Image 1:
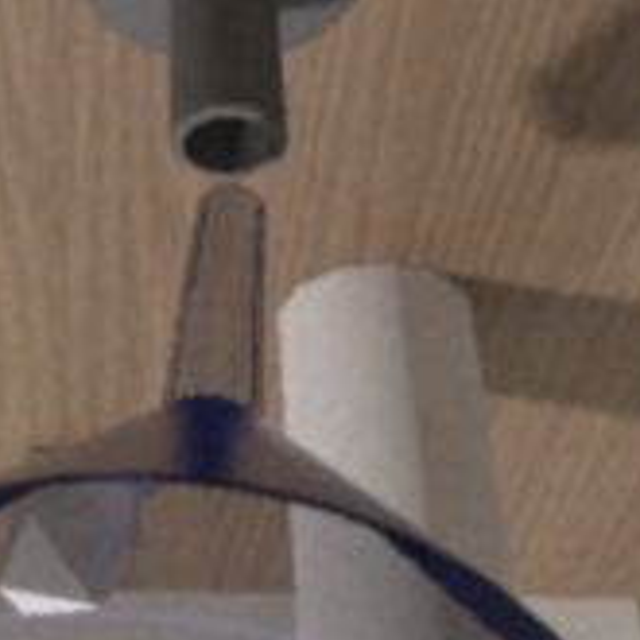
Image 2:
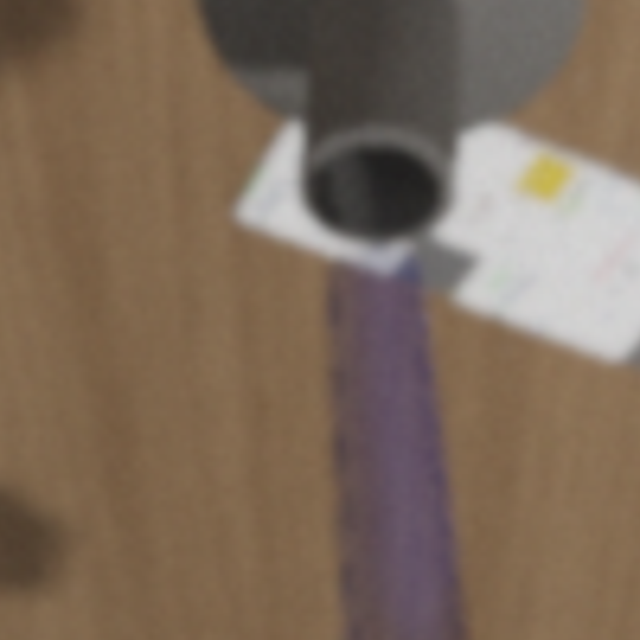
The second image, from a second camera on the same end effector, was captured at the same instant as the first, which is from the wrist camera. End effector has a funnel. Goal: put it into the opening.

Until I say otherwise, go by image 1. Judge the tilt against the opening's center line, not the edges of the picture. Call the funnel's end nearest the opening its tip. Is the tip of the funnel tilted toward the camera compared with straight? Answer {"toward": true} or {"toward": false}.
{"toward": false}

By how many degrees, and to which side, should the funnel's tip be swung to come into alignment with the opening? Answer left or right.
4 degrees, left

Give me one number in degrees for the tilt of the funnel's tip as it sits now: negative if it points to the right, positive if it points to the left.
-4°

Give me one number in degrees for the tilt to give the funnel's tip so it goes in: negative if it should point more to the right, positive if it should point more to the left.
+4°
